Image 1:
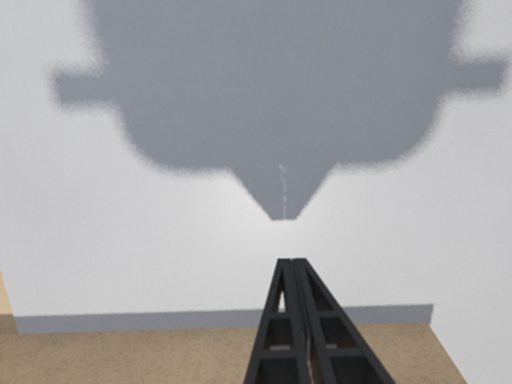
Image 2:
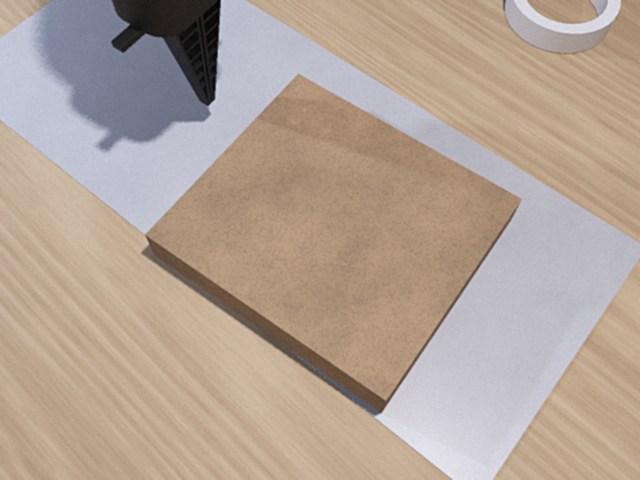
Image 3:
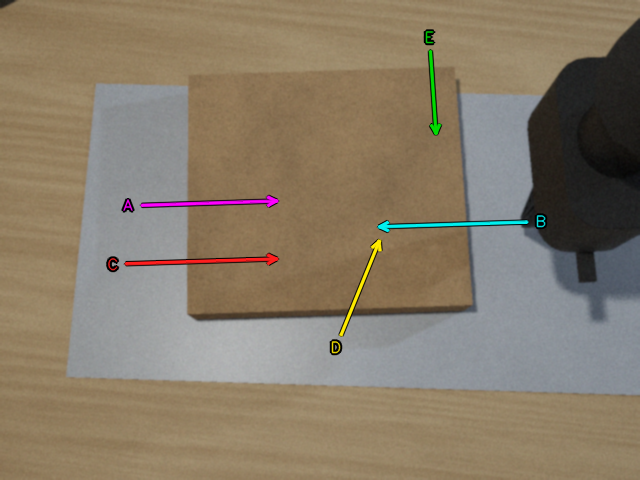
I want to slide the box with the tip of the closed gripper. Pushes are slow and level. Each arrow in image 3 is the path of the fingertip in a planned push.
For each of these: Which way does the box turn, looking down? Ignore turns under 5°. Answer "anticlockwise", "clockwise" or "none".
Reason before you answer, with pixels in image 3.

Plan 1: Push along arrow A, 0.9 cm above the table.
Center of mass: (325, 191)
Path: (142, 205) to (276, 201)
Looking along the push, its line passes 0.4 cm right of the center of mass.
That leaves almost no lever to turn it.
Answer: none
